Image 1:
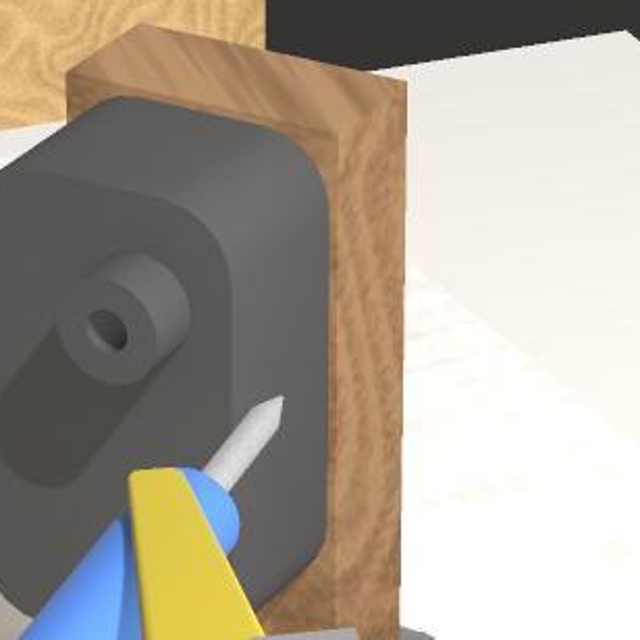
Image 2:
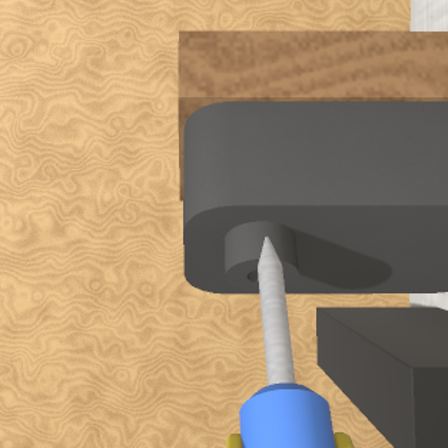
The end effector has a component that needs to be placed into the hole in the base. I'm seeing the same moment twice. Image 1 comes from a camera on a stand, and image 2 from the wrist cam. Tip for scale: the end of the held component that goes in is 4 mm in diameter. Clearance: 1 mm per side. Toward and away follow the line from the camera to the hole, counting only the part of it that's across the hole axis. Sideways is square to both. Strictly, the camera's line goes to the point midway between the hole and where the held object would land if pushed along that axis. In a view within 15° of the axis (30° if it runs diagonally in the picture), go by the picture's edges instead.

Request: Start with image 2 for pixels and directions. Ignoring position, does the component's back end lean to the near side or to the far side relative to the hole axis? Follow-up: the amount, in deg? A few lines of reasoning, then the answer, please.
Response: Tip at [266, 237]
30 mm back along its center line: [284, 408]
If it were straight, that would be at [278, 420]
The difference has a component of 9.9 px to the near side
At about 2.31 px/mm, that's 9.9 / 2.31 = 4.3 mm
Its back end leans asin(4.3 / 30) = 8° that way, so its tip points to the far side
=> near side, 8 degrees
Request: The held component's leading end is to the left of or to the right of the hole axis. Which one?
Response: right
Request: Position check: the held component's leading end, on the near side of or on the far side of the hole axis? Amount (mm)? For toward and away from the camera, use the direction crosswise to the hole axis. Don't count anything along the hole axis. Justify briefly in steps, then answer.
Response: Image 2: tip at [266, 237], hole at [262, 276]
Image 1: tip at [281, 397], hole at [106, 331]
Let g be the gap along the axis, d the offset away from image 2's camera, and s the offset to the right in image 2
s ≈ 1.3 mm
In image 2 it looks -6.2 mm out along the axis: 0.89 g + 0.45 d = -6.2
In image 1 it looks 19.2 mm across the axis (down is positive): -0.62 d + 0.78 s = 19.2
Solving: g = 7.9 mm, d = -29.3 mm
=> near side, 29.3 mm
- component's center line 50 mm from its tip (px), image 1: [123, 598]
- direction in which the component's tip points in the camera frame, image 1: [0.31, -0.38, 0.87]
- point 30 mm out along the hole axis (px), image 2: [270, 429]
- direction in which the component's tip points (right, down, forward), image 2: [-0.03, -0.69, 0.72]
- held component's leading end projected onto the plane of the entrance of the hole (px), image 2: [264, 197]
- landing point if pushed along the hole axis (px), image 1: [311, 371]
